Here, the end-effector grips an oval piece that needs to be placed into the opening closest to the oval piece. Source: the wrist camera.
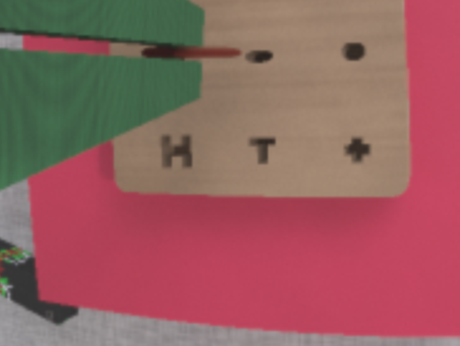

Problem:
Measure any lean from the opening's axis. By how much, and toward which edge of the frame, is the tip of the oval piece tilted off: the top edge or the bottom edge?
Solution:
3° toward the top edge
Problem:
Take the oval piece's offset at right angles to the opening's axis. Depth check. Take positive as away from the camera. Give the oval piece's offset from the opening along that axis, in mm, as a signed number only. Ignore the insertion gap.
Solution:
+3
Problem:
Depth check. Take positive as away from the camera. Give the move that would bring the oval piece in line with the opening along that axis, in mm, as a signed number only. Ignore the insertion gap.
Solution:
-3
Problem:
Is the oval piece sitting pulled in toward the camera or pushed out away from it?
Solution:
Pushed out away from the camera, 3 mm.
